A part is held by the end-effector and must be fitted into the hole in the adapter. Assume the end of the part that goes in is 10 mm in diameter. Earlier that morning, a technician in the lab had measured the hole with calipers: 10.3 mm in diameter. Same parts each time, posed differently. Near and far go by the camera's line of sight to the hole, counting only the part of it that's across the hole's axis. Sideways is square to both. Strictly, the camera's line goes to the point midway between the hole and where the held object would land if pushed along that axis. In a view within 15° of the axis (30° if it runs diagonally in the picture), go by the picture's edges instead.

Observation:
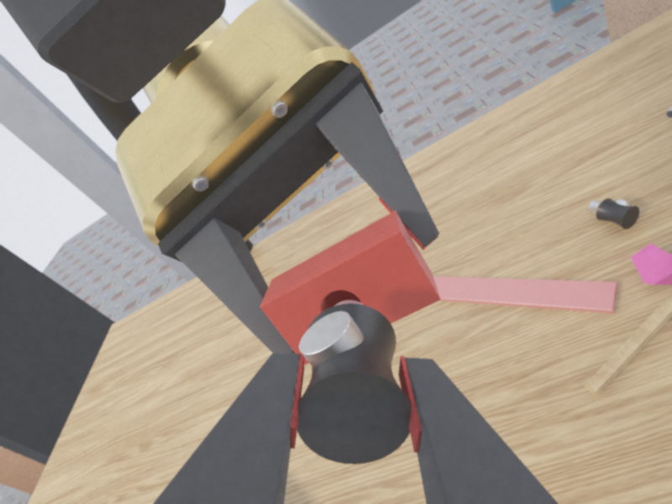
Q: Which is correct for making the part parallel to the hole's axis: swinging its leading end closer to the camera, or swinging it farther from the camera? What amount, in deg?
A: 2° closer

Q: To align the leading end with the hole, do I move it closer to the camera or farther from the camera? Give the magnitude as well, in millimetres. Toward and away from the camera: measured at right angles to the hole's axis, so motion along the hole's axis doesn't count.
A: 2.0 mm farther

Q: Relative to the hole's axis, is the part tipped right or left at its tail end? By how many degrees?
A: 3° right

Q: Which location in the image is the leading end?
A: (349, 317)

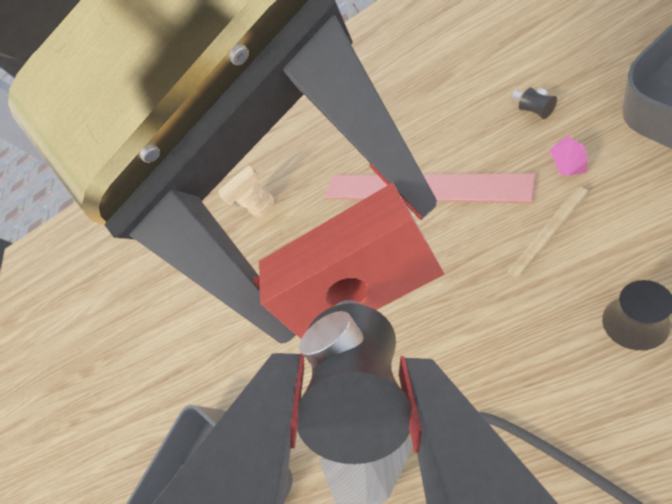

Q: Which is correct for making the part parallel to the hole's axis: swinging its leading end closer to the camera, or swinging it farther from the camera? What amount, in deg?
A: 20° closer

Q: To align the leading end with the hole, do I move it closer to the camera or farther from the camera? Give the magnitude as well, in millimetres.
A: 1.4 mm closer

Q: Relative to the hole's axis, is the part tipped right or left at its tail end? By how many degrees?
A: 6° left

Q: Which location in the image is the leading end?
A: (349, 317)

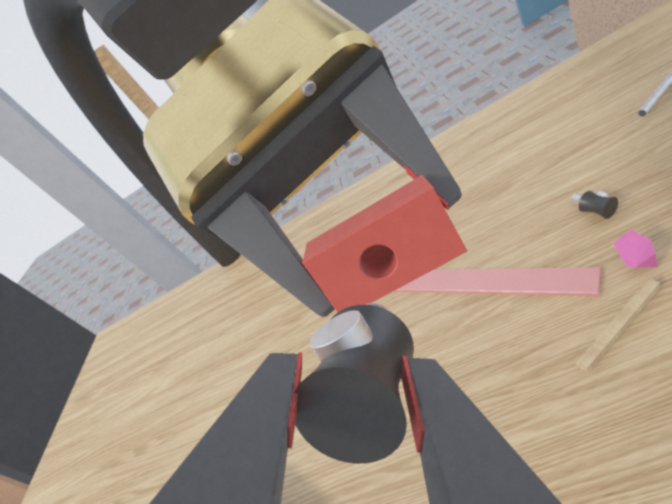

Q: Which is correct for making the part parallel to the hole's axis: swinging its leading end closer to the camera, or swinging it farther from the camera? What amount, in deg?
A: 4° closer

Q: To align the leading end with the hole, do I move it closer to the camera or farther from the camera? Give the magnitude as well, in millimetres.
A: 5.2 mm closer

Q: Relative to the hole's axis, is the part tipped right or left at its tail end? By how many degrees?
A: 12° left

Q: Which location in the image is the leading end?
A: (374, 321)

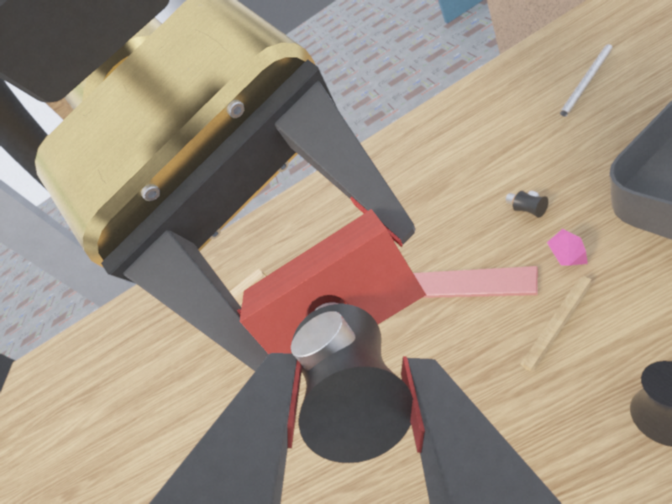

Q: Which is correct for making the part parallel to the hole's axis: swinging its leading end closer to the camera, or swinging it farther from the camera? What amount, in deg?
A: 3° closer

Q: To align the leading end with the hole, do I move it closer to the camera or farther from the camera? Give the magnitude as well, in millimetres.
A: 0.1 mm closer

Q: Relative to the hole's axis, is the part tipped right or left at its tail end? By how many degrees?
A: 1° right

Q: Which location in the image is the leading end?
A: (330, 320)

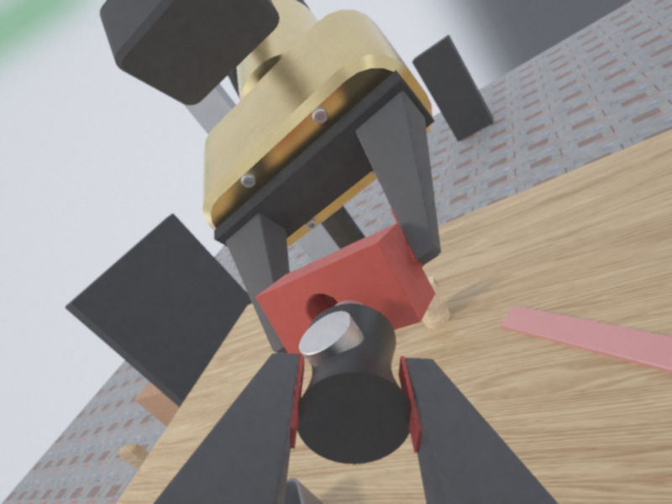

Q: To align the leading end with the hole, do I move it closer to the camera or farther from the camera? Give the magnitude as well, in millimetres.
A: 7.2 mm farther

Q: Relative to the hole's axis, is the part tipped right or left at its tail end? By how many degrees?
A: 20° right

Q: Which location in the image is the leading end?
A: (349, 317)

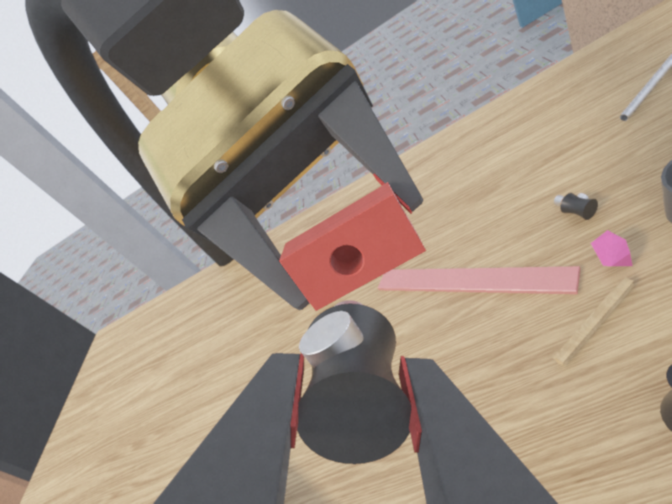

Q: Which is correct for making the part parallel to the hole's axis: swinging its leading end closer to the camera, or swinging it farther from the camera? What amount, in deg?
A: 0°

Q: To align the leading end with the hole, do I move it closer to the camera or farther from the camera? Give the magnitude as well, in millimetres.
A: 0.0 mm

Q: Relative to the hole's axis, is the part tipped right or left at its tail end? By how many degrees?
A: 0°

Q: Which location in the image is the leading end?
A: (349, 317)

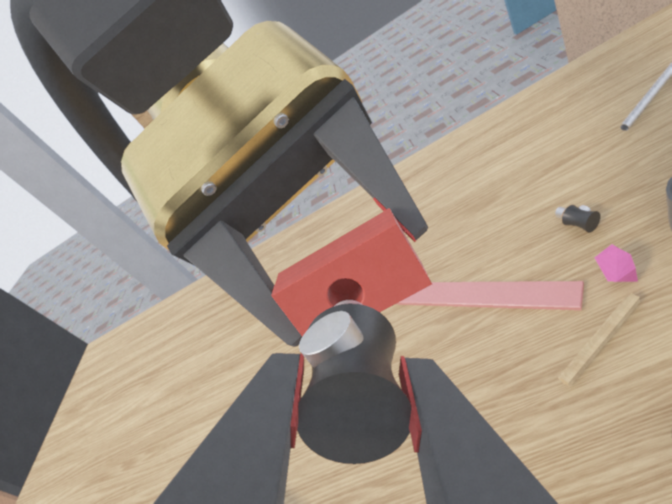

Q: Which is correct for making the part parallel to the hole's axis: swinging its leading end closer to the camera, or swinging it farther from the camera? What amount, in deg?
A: 1° farther

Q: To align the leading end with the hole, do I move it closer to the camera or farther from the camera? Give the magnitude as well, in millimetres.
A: 4.4 mm farther

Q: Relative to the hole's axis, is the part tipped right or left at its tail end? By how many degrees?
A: 1° left

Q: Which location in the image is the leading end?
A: (349, 317)

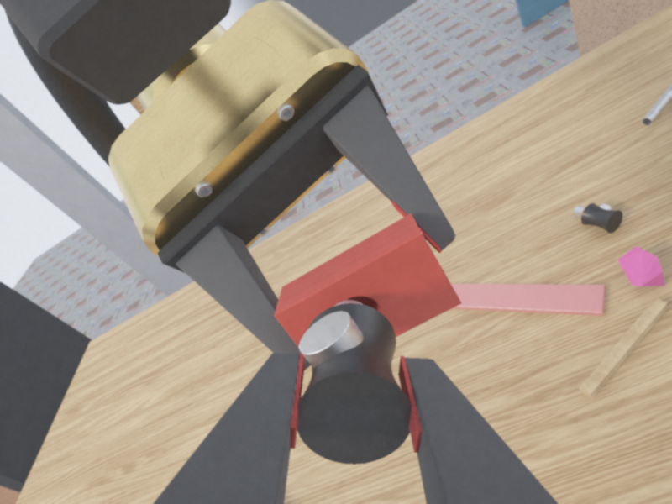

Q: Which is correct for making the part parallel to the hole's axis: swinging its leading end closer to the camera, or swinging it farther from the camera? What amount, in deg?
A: 0°

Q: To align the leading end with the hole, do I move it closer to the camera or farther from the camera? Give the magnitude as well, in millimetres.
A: 1.5 mm farther

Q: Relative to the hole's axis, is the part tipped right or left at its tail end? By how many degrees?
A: 0°

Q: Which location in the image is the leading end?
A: (349, 317)
